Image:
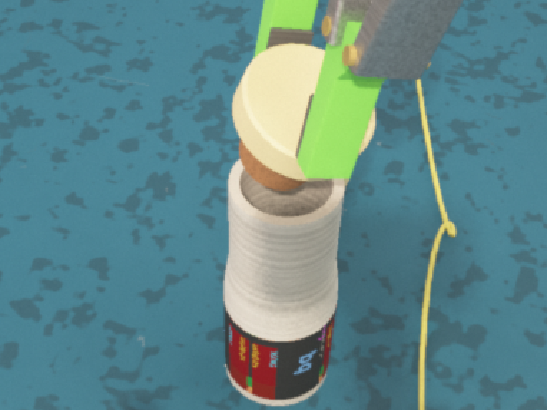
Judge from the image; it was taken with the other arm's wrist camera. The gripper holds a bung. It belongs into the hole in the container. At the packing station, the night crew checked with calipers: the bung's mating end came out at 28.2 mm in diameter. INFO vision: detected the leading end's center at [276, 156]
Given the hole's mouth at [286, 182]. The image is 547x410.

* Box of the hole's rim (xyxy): [239, 150, 333, 217]
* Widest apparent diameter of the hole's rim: 94 px
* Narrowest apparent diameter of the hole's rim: 66 px
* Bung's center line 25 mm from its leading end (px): [305, 110]
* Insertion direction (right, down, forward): [-0.01, 0.64, 0.77]
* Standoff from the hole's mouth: 6.6 mm
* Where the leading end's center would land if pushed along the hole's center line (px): [275, 171]
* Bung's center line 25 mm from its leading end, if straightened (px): [278, 90]

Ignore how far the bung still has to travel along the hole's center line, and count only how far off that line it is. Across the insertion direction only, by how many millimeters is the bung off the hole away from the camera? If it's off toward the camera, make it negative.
+4.7 mm

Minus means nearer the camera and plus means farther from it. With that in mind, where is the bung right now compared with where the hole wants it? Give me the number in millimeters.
+4.7 mm

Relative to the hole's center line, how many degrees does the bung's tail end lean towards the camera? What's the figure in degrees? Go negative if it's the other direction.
14

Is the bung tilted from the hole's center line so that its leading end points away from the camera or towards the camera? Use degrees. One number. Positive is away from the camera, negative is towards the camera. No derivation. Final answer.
14

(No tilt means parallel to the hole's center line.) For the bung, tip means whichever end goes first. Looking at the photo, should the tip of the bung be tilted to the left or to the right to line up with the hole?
To the right.

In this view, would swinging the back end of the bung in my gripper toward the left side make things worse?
No
